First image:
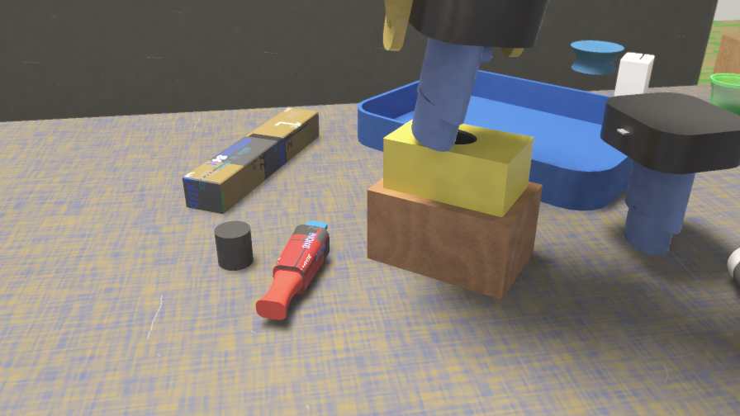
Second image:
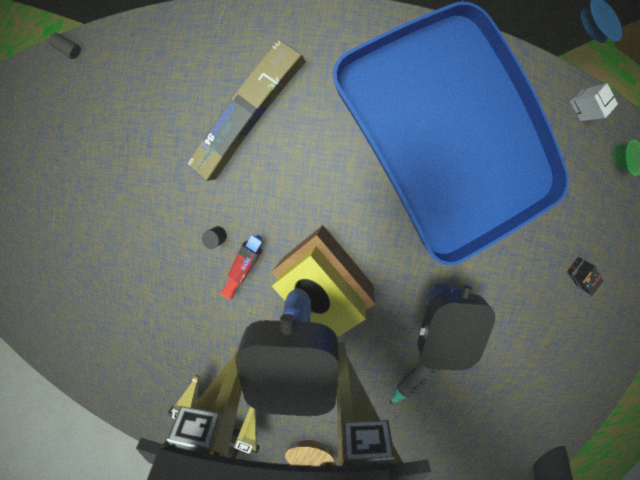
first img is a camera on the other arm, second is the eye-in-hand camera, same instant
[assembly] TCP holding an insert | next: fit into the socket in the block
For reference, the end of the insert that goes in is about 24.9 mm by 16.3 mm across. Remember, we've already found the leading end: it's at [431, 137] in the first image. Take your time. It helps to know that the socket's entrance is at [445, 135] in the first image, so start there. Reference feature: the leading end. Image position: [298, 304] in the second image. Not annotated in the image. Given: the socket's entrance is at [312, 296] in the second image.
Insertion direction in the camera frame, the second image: [0.14, -0.24, 0.96]
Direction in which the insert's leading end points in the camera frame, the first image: [-0.16, 0.82, 0.55]
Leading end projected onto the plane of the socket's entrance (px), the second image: [298, 303]
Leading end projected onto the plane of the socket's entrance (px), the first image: [431, 142]

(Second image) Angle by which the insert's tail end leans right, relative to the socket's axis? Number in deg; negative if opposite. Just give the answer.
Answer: +9

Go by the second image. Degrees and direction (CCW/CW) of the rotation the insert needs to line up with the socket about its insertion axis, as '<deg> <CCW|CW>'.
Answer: 42 CCW

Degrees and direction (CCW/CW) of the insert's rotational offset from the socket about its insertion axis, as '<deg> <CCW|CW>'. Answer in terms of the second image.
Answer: 42 CW
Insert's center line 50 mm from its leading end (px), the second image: [290, 364]

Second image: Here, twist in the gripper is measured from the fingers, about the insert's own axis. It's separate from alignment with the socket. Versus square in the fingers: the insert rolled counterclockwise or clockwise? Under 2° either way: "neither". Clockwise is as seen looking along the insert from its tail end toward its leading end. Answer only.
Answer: neither
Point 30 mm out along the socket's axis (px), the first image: [449, 63]
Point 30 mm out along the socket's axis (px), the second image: [303, 321]

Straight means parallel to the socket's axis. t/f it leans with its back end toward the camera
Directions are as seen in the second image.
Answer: false

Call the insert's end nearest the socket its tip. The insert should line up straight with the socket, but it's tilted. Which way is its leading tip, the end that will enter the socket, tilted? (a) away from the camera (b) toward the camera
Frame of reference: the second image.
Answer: b
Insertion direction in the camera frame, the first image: [0.00, 0.89, 0.46]

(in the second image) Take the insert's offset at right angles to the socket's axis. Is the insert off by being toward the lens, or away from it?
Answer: Away from the lens, 7.7 mm.

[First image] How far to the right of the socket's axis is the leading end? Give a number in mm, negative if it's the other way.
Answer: -5.4

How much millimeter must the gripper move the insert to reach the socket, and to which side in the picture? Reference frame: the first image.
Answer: 5.4 mm to the right
